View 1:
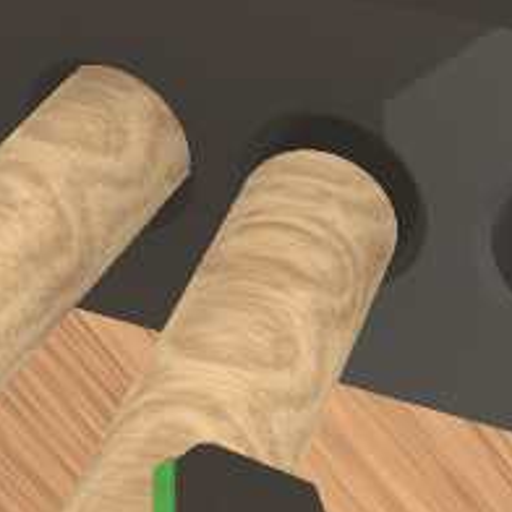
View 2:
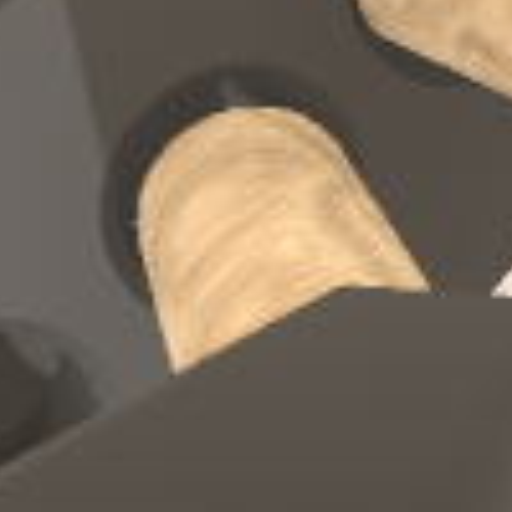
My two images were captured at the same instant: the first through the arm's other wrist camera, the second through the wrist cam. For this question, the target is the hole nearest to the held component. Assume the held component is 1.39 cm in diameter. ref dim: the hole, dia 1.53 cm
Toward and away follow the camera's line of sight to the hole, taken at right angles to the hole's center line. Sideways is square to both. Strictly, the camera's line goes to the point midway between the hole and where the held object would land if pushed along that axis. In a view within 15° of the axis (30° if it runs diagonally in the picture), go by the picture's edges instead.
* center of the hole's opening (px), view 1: (330, 202)
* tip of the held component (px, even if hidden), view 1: (319, 216)
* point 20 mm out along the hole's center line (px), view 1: (228, 338)
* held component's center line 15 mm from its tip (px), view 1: (269, 320)
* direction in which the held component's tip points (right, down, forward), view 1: [0.32, -0.67, 0.67]
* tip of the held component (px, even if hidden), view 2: (245, 204)
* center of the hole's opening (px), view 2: (237, 195)
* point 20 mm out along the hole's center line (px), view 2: (328, 283)
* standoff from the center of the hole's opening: 2.2 mm
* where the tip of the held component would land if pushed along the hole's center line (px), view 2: (237, 195)
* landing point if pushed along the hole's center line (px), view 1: (330, 203)

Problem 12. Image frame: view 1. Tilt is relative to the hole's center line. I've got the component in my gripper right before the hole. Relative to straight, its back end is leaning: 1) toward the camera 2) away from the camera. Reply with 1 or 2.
1

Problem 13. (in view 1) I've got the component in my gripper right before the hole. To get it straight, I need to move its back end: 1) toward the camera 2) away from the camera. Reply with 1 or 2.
2

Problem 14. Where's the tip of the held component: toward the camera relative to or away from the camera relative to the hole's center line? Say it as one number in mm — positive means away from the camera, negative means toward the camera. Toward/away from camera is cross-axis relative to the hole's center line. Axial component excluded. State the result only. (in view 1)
0.0

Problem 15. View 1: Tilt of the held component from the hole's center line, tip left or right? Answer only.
left

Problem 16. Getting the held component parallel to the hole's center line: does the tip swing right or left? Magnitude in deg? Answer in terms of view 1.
6° right
